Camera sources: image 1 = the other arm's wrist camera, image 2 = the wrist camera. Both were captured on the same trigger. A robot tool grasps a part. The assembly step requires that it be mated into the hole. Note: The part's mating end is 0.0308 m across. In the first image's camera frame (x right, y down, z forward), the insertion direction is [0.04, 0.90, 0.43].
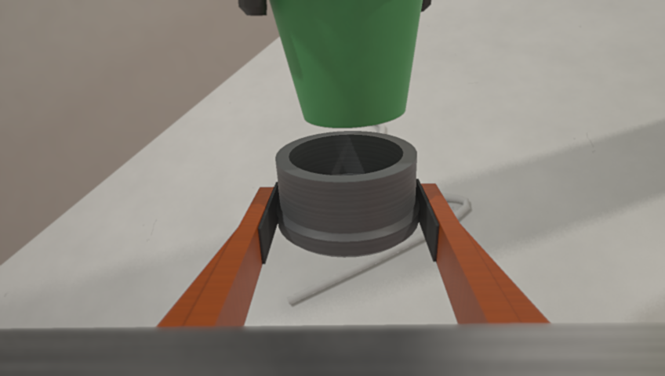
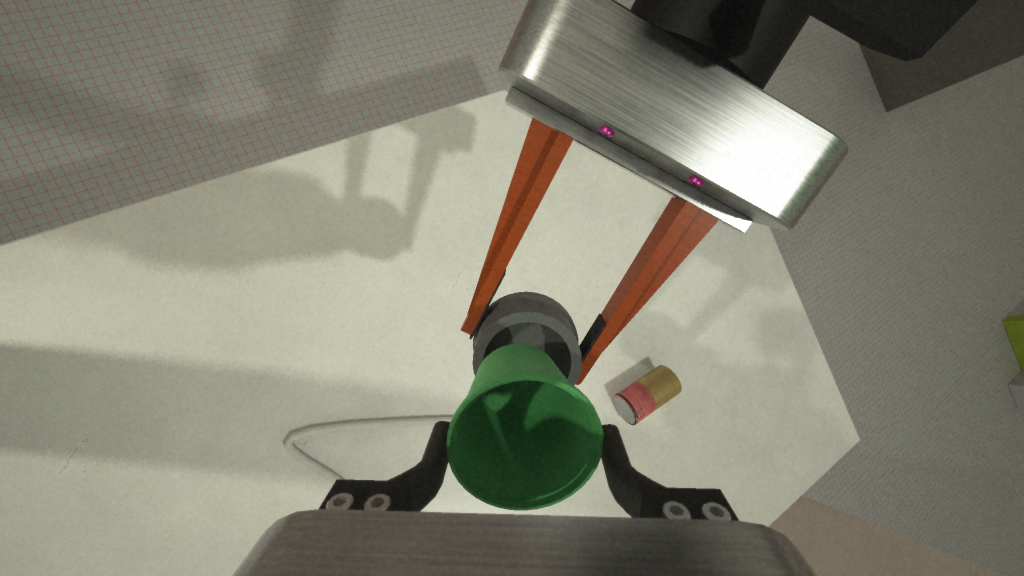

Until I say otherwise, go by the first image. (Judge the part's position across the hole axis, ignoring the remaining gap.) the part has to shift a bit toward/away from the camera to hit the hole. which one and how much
toward, 3.3 mm

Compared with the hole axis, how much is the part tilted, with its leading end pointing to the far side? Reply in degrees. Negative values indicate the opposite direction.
1

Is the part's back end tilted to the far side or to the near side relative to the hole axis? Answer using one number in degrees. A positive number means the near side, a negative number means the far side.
1

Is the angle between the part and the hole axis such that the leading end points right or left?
right
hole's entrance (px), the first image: [345, 152]
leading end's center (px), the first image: [354, 111]
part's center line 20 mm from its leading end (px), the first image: [349, 42]
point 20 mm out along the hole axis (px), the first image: [343, 87]
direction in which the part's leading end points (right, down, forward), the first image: [0.09, 0.89, 0.45]
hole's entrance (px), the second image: [527, 363]
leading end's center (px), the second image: [517, 382]
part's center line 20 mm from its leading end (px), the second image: [521, 413]
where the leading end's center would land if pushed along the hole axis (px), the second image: [516, 367]
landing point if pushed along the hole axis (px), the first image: [354, 148]

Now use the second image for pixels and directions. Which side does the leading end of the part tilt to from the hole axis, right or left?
left
